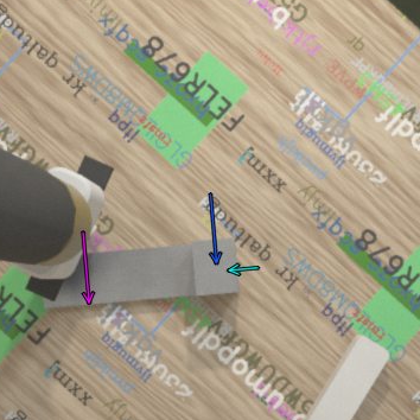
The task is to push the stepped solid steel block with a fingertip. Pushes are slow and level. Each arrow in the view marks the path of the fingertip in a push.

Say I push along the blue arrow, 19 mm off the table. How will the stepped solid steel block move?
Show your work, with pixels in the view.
The push goes from (210, 194) to (216, 262).
In the view, it goes mostly down.
The center of mass is at (171, 271).
The push's line passes right of the center of mass.
Pushing down, right of the center of mass, turns it clockwise.
Answer: It slides, and turns clockwise by about 20° (seen from above).
